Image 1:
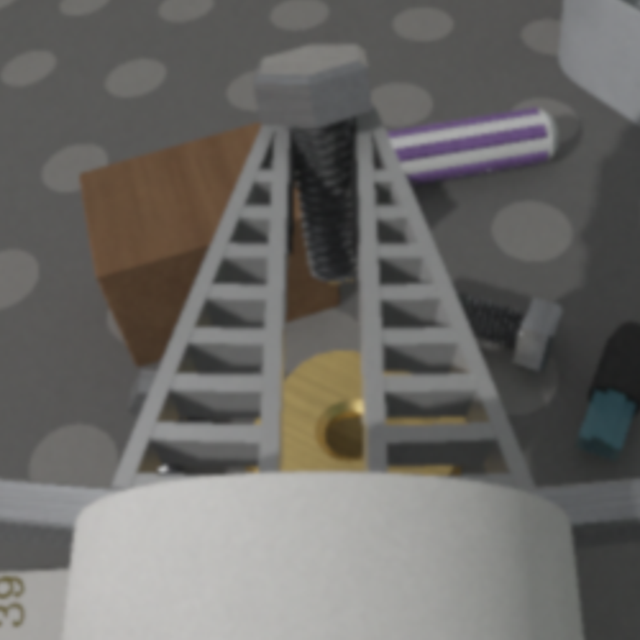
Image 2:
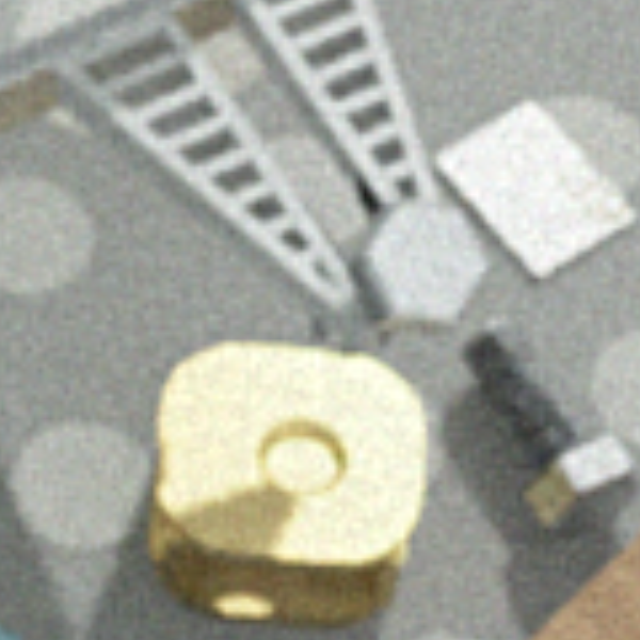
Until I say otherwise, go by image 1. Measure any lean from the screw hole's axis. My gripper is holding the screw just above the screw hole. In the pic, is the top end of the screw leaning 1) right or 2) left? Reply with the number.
2
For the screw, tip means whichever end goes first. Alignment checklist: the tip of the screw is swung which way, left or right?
right
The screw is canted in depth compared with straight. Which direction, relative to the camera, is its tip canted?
Toward the camera
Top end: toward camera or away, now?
away
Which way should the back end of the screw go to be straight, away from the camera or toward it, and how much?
Toward the camera, 20 degrees.
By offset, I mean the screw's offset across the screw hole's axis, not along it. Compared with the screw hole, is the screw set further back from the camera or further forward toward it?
Further back
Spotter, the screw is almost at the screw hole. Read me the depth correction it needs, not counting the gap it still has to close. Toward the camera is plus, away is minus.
+5.2 mm
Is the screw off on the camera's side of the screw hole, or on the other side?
the other side
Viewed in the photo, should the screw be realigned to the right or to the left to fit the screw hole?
Left
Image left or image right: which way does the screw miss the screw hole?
Image right
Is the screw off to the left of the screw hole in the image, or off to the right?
It's off to the right.
